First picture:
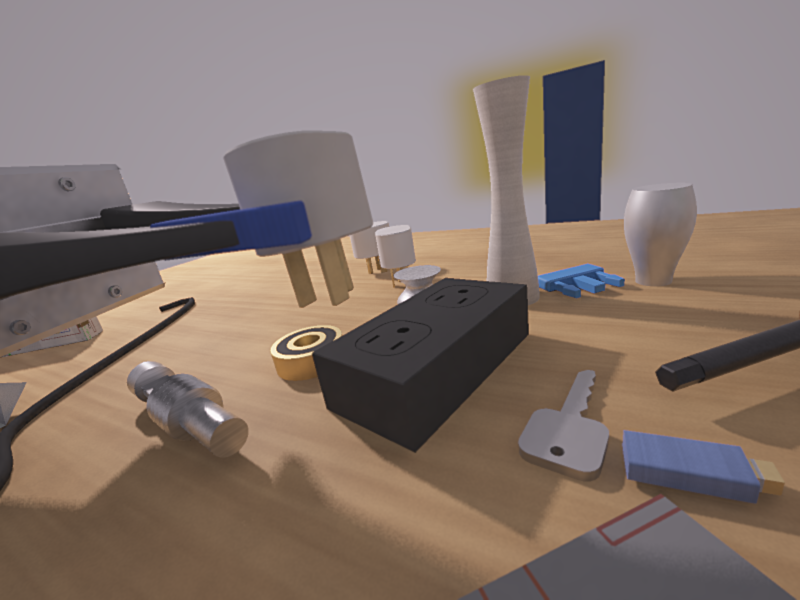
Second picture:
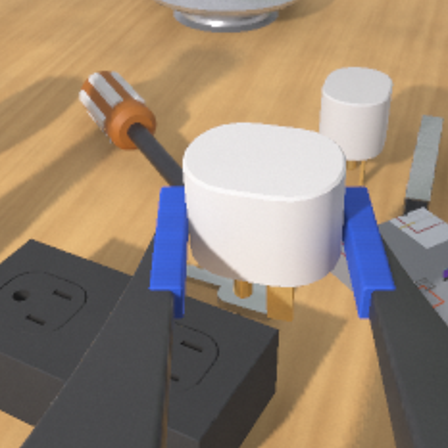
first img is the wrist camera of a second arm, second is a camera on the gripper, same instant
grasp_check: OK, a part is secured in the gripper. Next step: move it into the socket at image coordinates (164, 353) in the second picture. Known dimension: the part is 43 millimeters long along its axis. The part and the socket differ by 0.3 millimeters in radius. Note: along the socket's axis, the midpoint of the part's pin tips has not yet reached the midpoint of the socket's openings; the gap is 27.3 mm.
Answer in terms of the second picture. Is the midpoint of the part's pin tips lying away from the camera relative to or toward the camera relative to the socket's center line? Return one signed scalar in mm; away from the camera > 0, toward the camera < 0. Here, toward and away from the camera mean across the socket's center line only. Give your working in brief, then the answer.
The second picture: bottom at (266, 297), socket at (164, 353)
The first picture: bottom at (335, 297), socket at (393, 336)
Let g be the gap along the axis, d the offset away from the second picture's camera, and s the offset to the right in the second picture
s ≈ 26.9 mm
In the second picture it looks 12.4 mm out along the axis: 0.71 g + 0.7 d - 0.06 s = 12.4
In the first picture it looks 14.6 mm out along the axis: 0.9 g - 0.12 d - 0.41 s = 14.6
Solving: g = 27.4 mm, d = -7.8 mm
Final answer: -7.8

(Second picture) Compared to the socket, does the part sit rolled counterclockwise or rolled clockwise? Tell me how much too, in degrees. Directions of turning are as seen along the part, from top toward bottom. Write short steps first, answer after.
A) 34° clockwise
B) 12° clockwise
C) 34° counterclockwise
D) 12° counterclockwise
Across its bottom, its midline runs from (234, 291) to (297, 302)
Matched to the socket, that would run from (237, 287) to (295, 307)
So it's rolled about 12° counterclockwise
Final answer: D

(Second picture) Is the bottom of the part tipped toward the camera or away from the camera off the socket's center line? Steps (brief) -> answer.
If it were straight, the part would be seen about 49° from end-on
It's seen about 45° from end-on
Its top leans 49 - 45 = 4° toward the camera, so its bottom points away from the camera
Final answer: Away

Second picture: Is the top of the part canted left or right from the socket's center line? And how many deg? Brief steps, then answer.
Bottom at (266, 297)
30 mm back along its center line: (264, 204)
If it were straight, that would be at (270, 198)
The difference has a component of 6.1 px left
At about 4.33 px/mm, that's 6.1 / 4.33 = 1.4 mm
Its top leans asin(1.4 / 30) = 3° that way, so its bottom points right
Final answer: 3° left
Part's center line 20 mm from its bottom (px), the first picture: (316, 231)
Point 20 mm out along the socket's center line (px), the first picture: (384, 287)
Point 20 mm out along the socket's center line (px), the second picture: (162, 299)
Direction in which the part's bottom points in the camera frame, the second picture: [0.05, 0.79, 0.61]
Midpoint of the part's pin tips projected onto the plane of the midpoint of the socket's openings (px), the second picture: (262, 373)
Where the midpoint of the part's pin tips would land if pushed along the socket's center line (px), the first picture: (353, 375)

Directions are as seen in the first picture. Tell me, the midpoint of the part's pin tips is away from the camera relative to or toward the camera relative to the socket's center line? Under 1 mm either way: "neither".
Toward

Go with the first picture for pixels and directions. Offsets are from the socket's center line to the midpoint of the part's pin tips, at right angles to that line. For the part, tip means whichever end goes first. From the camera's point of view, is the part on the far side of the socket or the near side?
The near side

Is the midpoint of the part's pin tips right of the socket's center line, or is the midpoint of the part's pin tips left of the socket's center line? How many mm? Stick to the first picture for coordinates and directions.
16.5 mm left

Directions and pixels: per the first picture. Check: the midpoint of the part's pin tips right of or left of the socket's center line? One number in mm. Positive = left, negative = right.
+16.5

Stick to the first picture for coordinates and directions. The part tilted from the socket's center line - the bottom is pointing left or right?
Right
